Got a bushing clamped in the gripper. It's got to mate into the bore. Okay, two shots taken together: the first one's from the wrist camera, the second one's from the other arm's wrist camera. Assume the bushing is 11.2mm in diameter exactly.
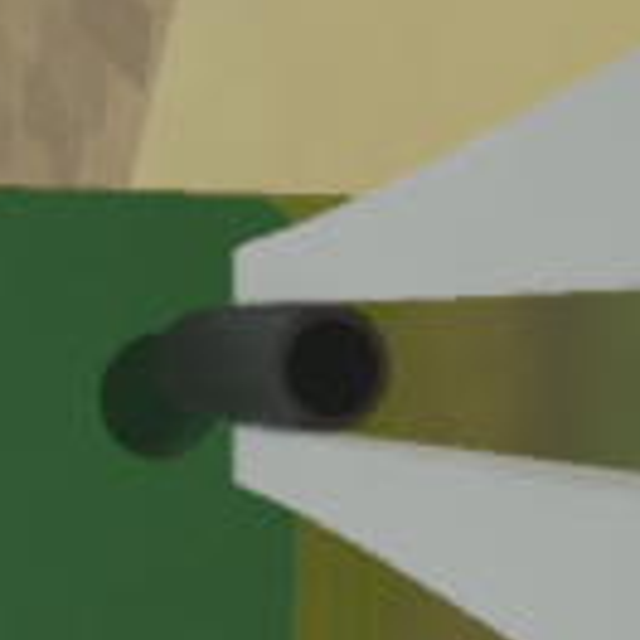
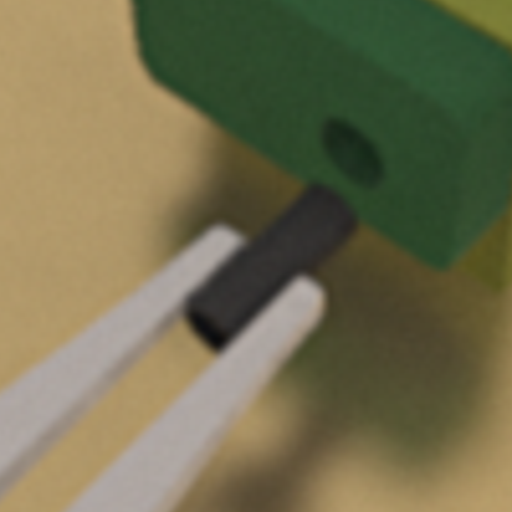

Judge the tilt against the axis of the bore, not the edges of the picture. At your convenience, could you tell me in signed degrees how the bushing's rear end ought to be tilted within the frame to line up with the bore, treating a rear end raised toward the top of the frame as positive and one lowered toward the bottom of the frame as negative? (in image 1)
-2°

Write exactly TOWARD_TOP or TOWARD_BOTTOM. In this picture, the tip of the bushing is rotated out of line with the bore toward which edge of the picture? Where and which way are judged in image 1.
TOWARD_BOTTOM

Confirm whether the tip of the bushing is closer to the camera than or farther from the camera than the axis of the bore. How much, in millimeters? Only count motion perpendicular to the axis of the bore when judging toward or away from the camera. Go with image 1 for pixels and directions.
Farther, 0.7 mm

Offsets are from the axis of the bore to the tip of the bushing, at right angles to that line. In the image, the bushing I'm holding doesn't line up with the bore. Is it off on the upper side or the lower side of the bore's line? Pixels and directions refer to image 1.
upper

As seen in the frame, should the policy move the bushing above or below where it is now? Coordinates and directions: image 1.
Below

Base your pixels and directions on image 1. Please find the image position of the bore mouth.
(160, 396)

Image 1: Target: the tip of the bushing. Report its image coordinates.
(207, 362)

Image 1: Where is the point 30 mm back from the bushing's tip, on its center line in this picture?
(331, 368)

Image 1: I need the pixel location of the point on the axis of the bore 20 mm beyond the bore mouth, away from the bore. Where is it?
(228, 412)

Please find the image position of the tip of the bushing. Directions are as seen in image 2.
(331, 210)

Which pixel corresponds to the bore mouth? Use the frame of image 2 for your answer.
(352, 153)

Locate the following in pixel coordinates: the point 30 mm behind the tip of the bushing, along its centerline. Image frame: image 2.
(209, 332)

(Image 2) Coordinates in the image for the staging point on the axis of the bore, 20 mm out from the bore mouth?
(270, 228)

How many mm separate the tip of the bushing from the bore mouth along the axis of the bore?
10.1 mm

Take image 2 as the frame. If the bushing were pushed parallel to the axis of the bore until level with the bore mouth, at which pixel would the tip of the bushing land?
(371, 173)

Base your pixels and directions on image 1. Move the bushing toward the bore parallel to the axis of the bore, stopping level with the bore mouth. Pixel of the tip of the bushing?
(174, 356)
